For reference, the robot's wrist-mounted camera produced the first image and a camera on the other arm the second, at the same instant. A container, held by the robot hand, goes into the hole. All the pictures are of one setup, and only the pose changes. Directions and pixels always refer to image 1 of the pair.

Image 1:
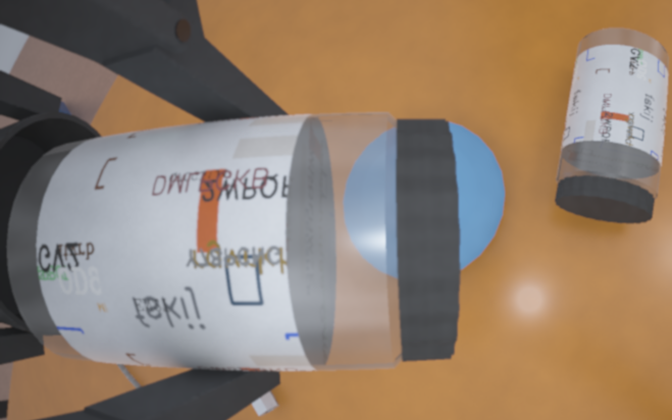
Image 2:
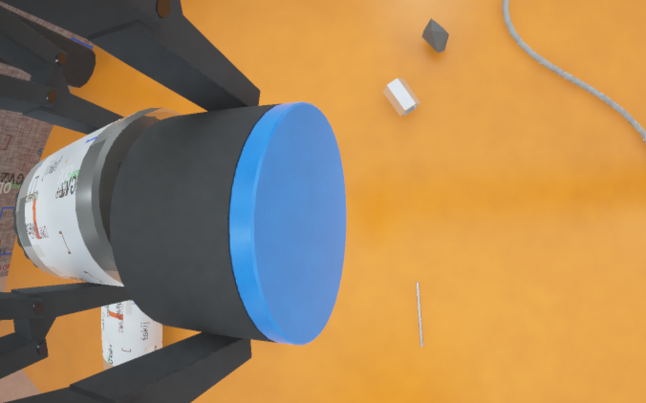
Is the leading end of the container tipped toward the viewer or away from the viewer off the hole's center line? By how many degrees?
11° toward

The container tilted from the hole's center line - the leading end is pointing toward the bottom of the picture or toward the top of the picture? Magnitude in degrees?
2° down

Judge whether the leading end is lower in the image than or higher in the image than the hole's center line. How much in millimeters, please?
9 mm lower

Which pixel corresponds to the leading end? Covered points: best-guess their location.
(76, 251)

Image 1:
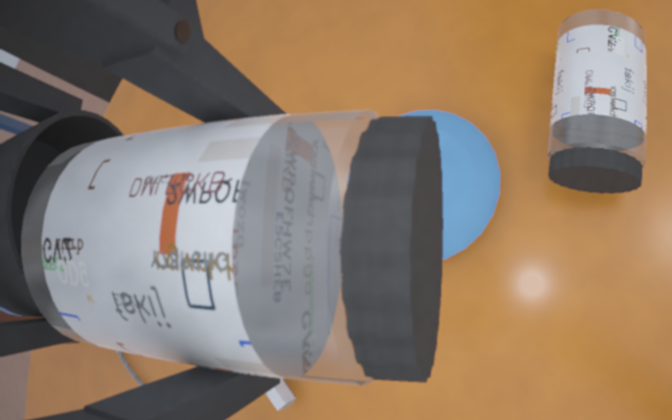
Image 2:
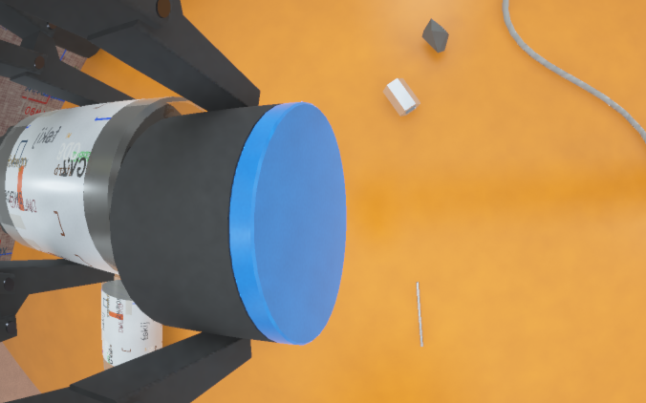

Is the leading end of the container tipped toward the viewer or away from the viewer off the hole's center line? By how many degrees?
1° away

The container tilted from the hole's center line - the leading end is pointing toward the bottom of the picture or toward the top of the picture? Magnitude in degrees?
4° up

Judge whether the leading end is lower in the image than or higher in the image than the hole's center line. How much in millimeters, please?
10 mm lower

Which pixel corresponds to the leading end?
(94, 243)

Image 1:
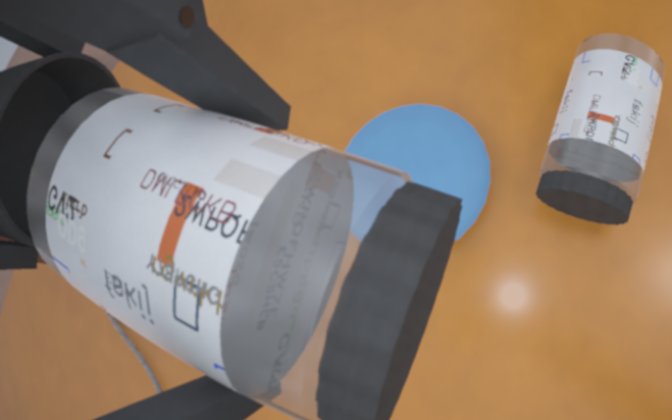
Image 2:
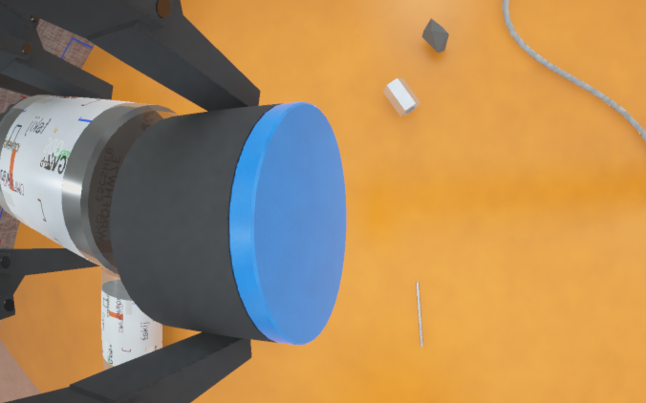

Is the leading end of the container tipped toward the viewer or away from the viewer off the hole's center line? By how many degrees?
1° away

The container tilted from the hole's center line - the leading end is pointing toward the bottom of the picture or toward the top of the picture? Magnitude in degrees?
12° up

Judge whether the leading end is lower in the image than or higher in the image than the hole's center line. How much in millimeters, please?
11 mm lower

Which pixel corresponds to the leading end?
(103, 185)

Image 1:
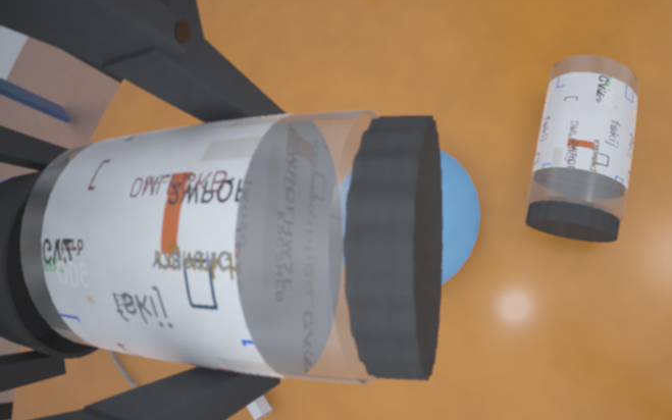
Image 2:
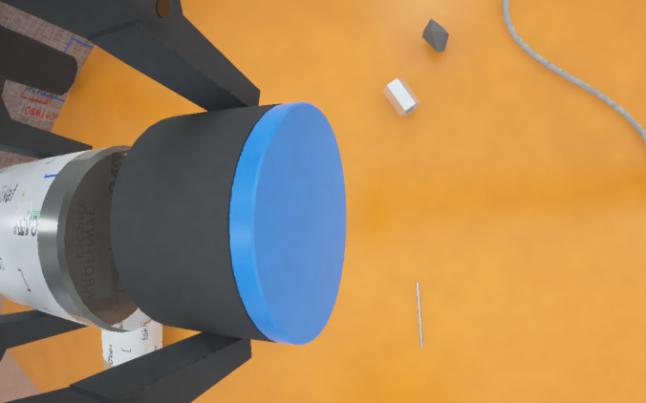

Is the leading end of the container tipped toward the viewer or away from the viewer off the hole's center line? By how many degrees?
0°

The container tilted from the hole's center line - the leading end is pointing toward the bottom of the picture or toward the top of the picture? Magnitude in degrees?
0°

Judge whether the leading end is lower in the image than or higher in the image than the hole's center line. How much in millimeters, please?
7 mm higher

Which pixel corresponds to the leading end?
(93, 244)
